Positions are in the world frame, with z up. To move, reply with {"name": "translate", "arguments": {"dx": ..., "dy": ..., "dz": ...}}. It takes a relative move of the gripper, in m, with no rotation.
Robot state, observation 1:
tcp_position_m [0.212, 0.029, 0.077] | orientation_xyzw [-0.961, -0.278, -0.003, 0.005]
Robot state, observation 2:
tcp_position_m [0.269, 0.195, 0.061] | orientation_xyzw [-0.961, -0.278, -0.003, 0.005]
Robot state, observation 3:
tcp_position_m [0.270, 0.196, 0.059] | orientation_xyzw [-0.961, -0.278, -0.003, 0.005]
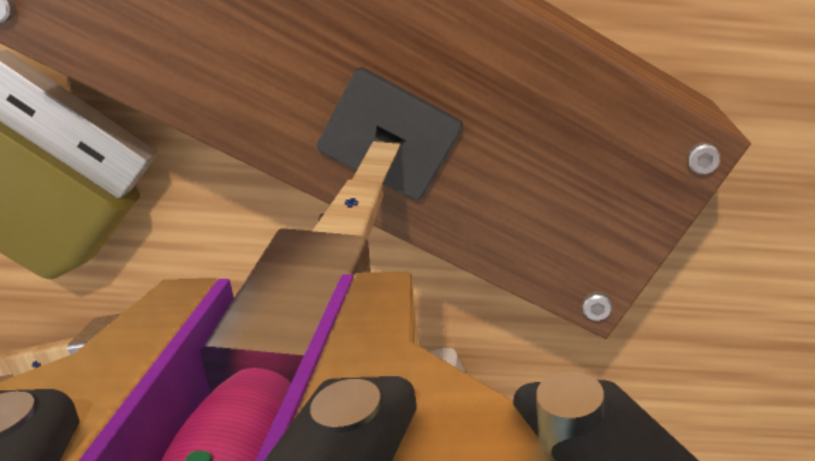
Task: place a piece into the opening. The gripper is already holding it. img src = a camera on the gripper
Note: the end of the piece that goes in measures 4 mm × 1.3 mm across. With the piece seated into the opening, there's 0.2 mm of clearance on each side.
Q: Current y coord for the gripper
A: 0.196 m

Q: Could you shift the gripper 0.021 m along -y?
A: {"name": "translate", "arguments": {"dx": 0.000, "dy": -0.021, "dz": 0.000}}

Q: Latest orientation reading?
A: [-0.961, -0.278, -0.003, 0.005]

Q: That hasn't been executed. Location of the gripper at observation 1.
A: [0.212, 0.029, 0.077]
